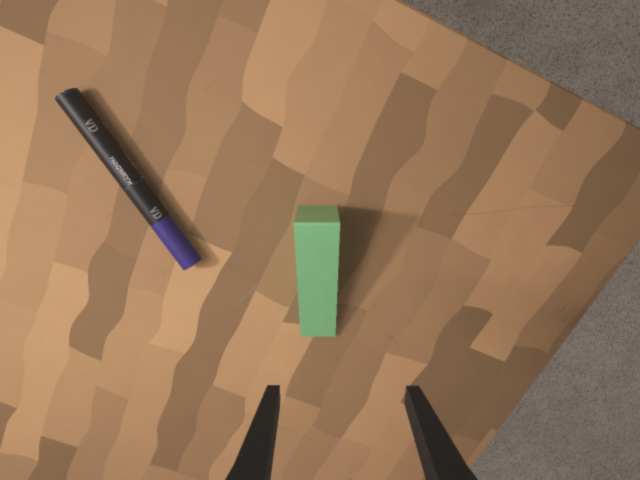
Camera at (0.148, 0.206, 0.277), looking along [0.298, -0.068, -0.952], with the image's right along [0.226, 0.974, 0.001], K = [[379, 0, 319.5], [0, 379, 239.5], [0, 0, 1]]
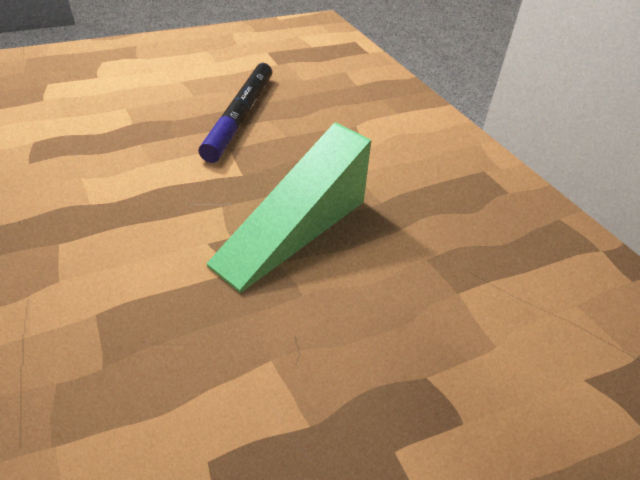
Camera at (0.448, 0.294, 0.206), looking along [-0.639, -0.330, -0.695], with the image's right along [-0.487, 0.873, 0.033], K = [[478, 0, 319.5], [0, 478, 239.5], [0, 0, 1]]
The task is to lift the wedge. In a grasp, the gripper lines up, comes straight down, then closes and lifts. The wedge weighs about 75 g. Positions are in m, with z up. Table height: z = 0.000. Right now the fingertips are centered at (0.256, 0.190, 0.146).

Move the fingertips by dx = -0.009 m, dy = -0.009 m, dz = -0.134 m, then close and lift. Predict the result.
It's held firmly, and lifts cleanly.
